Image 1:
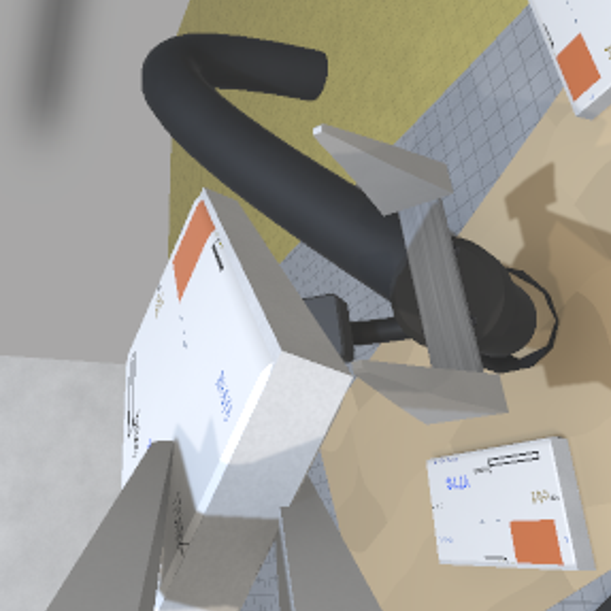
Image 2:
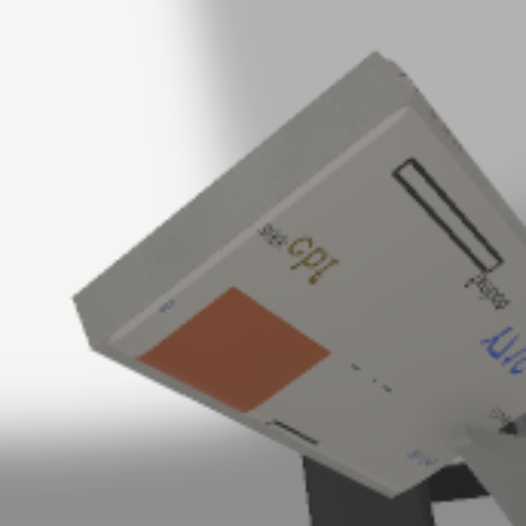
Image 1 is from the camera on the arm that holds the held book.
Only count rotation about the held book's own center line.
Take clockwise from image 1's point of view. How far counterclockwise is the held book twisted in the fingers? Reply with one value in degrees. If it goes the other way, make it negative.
-22
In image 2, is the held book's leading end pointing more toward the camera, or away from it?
toward
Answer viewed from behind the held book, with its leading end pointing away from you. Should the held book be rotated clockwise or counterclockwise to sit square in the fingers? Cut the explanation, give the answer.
counterclockwise
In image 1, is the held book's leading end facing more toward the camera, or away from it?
away
